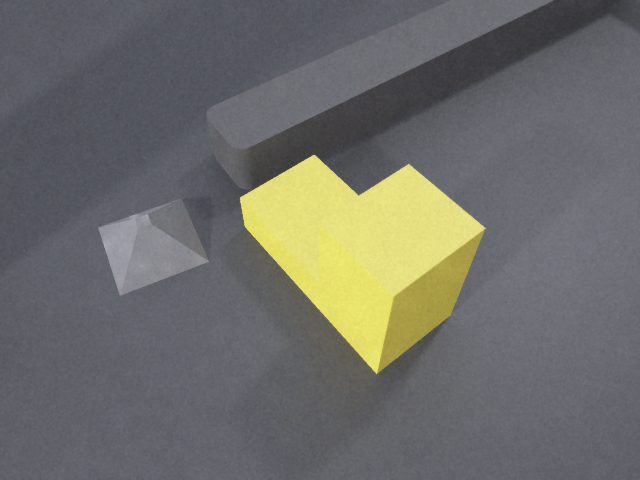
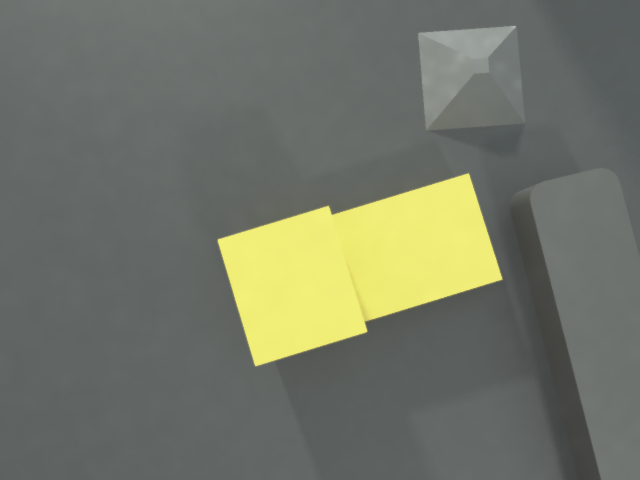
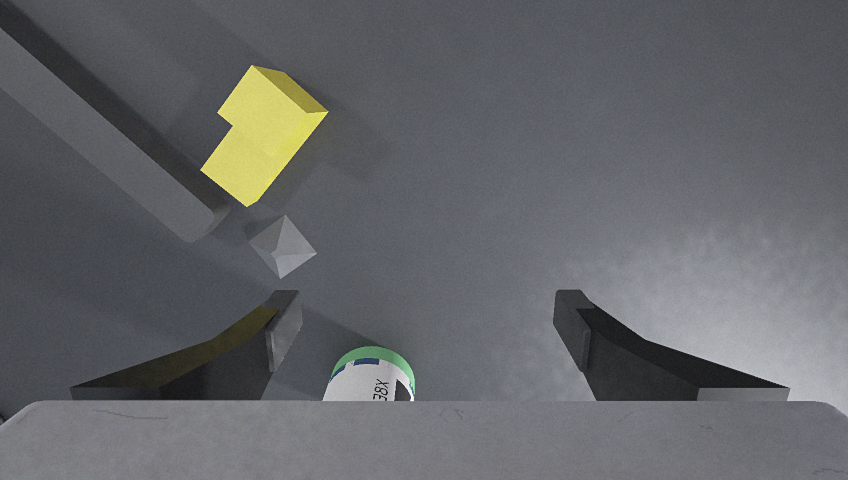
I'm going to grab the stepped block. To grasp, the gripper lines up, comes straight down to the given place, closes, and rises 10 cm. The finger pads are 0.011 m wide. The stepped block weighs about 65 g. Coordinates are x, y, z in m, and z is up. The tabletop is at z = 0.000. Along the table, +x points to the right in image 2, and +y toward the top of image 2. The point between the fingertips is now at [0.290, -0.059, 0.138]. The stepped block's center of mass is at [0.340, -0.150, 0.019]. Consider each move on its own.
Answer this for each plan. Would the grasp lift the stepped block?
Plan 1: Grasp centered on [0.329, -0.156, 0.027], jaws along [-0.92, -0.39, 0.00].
Yes.
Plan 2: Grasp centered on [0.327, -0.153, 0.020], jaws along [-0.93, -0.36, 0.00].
Yes.
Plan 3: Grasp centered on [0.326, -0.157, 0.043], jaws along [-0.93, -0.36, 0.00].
Yes.
